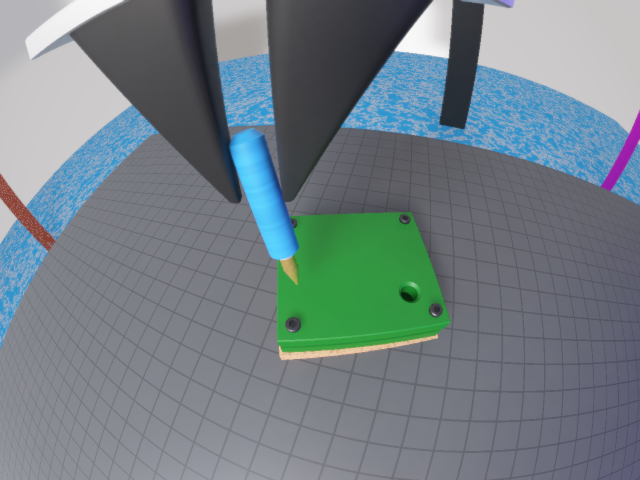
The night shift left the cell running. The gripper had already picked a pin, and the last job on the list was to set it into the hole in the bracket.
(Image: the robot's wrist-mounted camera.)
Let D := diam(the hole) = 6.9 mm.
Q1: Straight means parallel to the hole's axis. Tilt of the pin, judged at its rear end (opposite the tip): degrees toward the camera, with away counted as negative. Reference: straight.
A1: -11°
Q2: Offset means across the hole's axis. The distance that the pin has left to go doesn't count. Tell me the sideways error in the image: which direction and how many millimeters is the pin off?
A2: Left, 39.1 mm
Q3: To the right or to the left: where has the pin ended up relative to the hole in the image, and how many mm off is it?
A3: To the left, 39.1 mm
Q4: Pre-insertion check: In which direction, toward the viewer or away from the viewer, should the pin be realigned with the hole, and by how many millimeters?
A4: Away from the viewer, 14.2 mm
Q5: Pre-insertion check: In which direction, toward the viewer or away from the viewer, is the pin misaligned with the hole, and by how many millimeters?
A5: Toward the viewer, 14.2 mm
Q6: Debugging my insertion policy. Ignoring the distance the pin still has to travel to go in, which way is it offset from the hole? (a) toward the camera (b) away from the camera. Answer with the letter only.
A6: a
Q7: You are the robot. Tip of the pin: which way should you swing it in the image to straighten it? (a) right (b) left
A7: b
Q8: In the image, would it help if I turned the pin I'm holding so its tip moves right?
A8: No
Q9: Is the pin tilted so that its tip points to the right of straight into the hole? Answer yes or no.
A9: yes
